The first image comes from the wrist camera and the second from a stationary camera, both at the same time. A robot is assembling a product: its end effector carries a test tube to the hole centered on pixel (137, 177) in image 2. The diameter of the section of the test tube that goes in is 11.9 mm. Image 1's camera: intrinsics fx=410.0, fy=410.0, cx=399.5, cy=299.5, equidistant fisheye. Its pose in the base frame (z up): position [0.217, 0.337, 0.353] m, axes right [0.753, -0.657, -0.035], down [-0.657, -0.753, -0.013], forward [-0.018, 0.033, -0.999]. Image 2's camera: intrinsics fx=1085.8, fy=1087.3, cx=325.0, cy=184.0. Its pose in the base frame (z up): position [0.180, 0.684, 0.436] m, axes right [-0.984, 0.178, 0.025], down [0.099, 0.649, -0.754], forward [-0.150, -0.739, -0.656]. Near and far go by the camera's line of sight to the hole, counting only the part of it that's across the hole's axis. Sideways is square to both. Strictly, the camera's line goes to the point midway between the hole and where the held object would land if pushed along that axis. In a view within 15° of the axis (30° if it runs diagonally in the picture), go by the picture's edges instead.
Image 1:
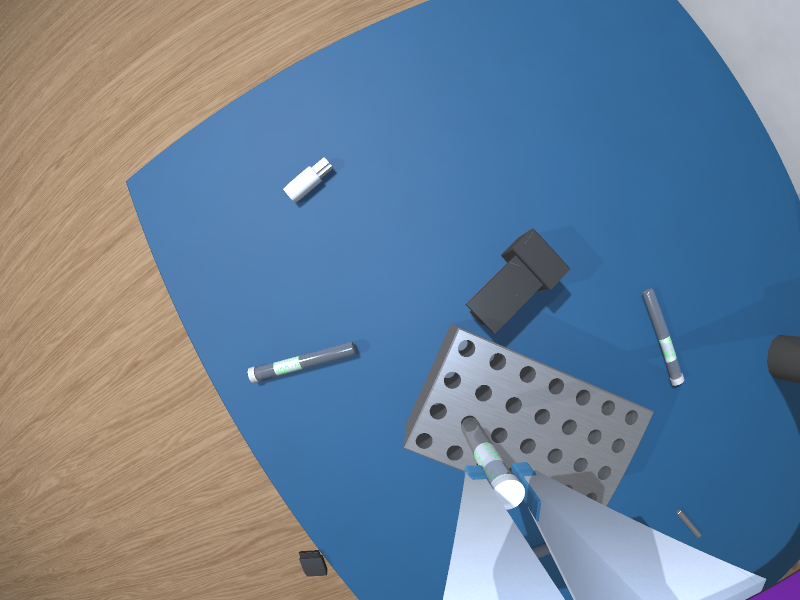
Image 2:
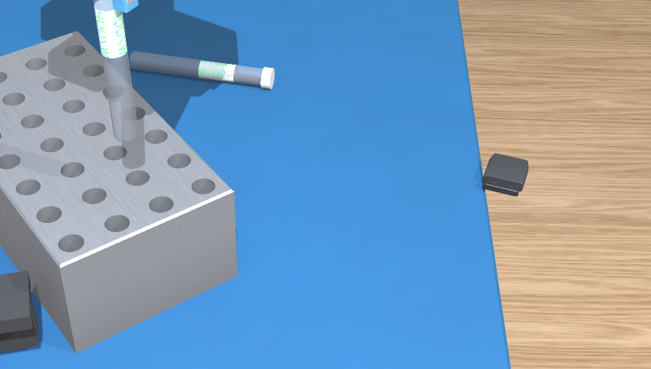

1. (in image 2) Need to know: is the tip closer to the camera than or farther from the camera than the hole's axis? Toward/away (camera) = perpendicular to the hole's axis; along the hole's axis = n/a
Closer
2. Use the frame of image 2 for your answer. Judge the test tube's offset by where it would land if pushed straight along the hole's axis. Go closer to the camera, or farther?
Farther.
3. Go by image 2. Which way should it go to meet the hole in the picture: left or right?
Right
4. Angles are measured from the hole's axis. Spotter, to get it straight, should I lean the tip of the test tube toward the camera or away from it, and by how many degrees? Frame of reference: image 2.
Away from the camera, 2°
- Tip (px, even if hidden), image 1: (470, 425)
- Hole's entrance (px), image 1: (469, 423)
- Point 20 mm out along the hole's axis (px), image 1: (473, 431)
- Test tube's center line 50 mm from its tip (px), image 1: (485, 453)
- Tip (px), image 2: (126, 135)
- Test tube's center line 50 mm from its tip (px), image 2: (113, 49)
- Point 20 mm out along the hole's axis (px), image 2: (134, 148)
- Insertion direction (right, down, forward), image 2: [-0.02, 0.75, 0.66]
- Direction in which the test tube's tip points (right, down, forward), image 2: [0.00, 0.77, 0.63]
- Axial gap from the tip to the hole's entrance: 36.4 mm
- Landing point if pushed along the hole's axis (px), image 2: (133, 191)
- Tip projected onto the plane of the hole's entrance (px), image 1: (463, 411)
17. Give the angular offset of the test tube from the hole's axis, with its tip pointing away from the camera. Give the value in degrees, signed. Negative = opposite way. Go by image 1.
-2
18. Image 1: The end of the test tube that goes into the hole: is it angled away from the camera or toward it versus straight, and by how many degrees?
Toward the camera, 2°
